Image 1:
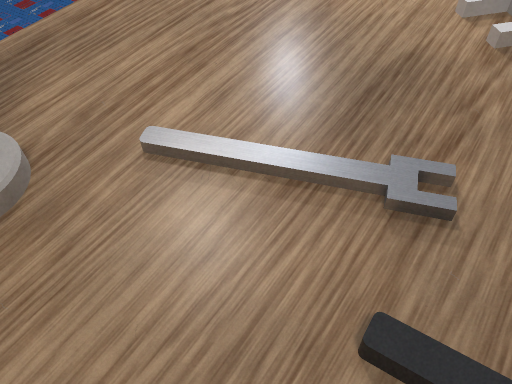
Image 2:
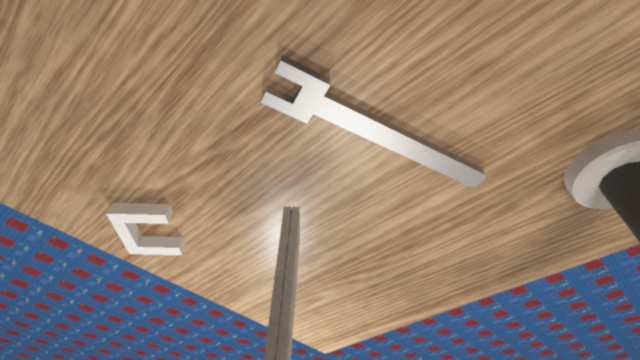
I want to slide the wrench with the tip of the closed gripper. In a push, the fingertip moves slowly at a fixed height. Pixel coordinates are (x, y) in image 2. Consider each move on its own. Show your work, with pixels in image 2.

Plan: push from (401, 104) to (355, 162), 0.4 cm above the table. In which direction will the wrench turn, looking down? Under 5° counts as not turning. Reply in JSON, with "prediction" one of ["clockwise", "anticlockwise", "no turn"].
Center of mass: (376, 129)
Looking along the push, its line passes 0.5 cm left of the center of mass.
Pushing on the left turns it clockwise.
Answer: {"prediction": "clockwise"}

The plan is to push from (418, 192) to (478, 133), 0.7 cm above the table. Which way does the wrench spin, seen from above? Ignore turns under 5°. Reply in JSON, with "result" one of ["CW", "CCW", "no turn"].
Center of mass: (376, 129)
Looking along the push, its line passes 8.4 cm right of the center of mass.
Pushing on the right turns it counterclockwise.
Answer: {"result": "CCW"}
